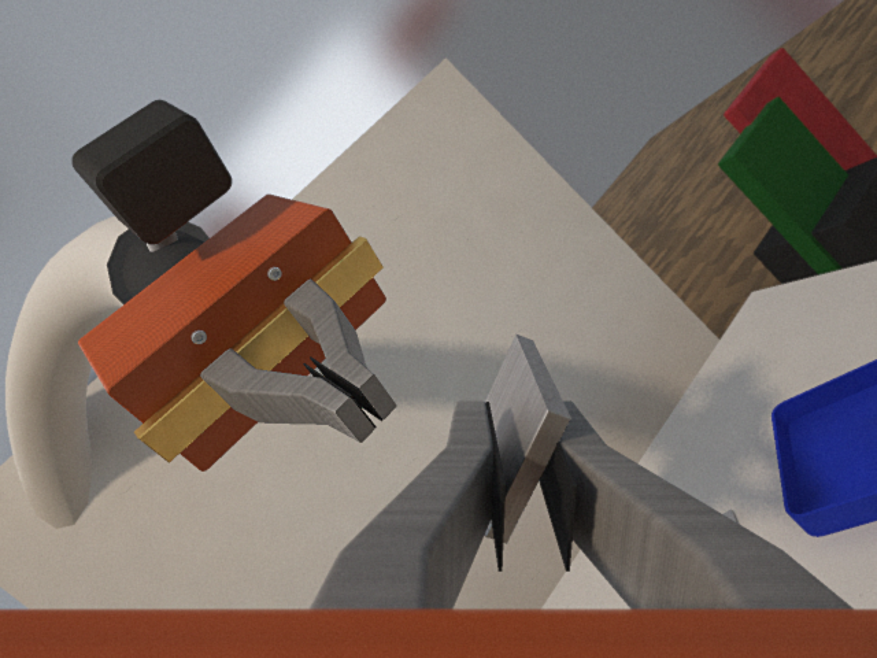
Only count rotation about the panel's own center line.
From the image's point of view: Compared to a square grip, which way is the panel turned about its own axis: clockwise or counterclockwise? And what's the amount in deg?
21 deg clockwise
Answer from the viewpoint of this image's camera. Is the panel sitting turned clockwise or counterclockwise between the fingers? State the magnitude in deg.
21 deg clockwise
